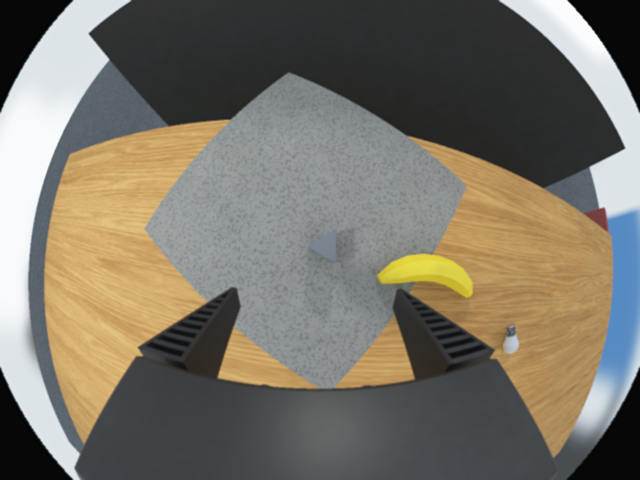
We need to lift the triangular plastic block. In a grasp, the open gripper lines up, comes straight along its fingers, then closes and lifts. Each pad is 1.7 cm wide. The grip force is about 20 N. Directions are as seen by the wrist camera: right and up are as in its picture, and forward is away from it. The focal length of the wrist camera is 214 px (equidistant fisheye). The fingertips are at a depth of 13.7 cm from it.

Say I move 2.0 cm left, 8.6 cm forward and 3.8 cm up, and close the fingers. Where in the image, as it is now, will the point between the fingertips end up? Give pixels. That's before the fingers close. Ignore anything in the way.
[299, 242]

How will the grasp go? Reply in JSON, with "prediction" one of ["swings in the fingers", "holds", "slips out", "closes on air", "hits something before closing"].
{"prediction": "holds"}
